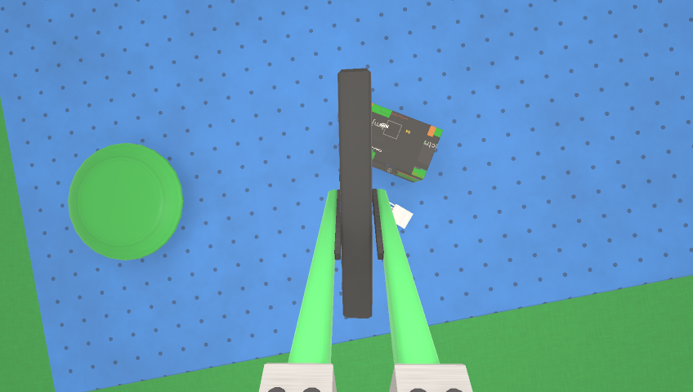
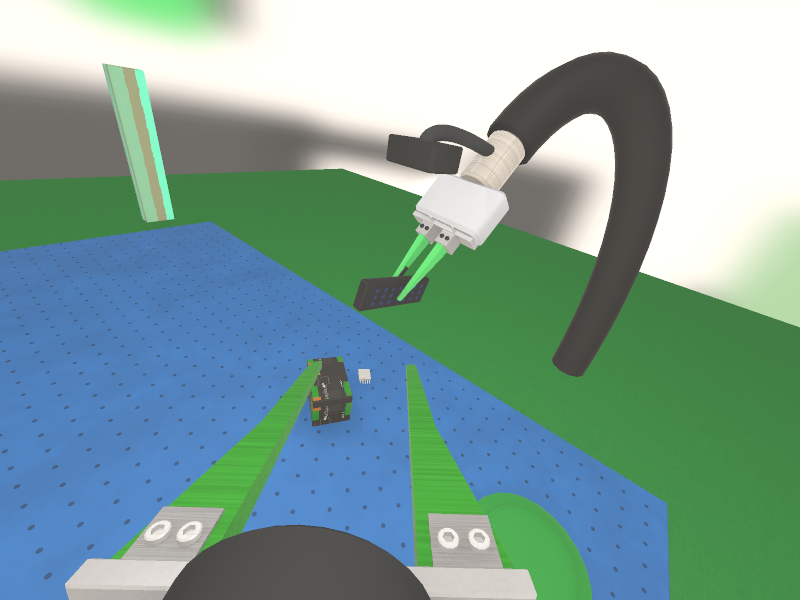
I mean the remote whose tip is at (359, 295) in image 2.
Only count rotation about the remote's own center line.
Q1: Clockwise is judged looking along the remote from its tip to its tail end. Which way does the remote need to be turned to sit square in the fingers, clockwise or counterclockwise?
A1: Counterclockwise
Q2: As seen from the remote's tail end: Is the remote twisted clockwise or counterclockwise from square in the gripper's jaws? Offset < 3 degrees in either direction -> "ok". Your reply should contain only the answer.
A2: Counterclockwise
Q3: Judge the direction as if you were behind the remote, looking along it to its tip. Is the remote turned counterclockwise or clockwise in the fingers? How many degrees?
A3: 4 degrees counterclockwise
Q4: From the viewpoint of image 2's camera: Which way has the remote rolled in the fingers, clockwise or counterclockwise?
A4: Clockwise
